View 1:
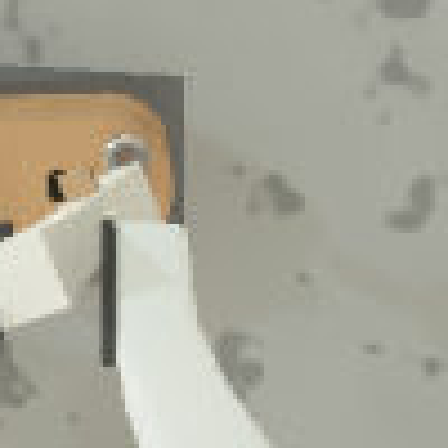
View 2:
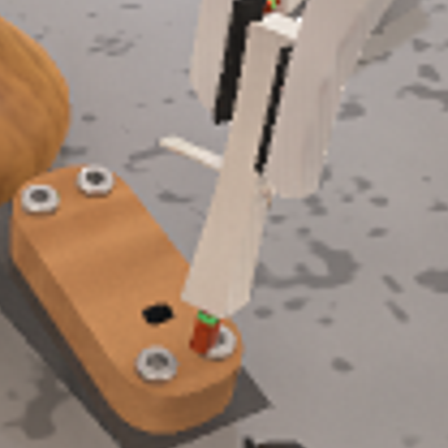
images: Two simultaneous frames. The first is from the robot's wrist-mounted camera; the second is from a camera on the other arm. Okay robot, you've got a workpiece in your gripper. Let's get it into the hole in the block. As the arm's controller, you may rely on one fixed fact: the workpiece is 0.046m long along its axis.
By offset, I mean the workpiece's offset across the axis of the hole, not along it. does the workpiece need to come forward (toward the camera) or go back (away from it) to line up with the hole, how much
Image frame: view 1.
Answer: back, 1.3 mm
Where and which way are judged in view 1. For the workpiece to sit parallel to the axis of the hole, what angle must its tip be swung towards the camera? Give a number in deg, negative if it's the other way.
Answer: 15
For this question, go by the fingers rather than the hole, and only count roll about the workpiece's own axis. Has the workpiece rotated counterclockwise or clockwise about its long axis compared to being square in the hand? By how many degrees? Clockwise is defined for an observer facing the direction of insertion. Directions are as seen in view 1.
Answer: Unclear from this view: somewhere between 5° clockwise and 36° counterclockwise. A closer look or another angle would help.
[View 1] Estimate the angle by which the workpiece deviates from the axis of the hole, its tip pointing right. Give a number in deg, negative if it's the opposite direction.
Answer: 14
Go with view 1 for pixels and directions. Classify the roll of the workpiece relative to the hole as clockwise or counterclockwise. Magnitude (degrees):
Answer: Can't tell exactly from this view: probably between 4° counterclockwise and 44° counterclockwise. I'd look again from closer, or from another side.
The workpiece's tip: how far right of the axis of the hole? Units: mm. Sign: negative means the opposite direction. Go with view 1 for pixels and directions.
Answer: 9.5
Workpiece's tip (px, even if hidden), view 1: (137, 187)
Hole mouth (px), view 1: (60, 186)
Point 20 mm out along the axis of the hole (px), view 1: (54, 264)
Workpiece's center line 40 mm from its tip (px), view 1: (40, 264)
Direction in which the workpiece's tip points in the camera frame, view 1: [0.25, -0.24, 0.94]
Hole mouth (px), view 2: (158, 314)
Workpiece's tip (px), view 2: (201, 347)
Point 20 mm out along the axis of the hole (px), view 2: (174, 214)
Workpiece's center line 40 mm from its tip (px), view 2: (274, 71)
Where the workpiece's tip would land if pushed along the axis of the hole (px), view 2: (199, 360)
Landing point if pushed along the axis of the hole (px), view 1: (137, 177)
